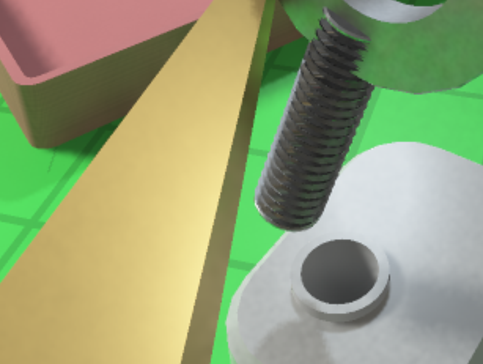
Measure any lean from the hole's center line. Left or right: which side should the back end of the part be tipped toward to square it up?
Left

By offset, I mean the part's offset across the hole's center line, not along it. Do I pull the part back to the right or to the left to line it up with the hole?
right

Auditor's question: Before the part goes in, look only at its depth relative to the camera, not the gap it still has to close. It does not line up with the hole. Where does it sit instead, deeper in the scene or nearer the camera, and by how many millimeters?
Deeper in the scene, 2.7 mm
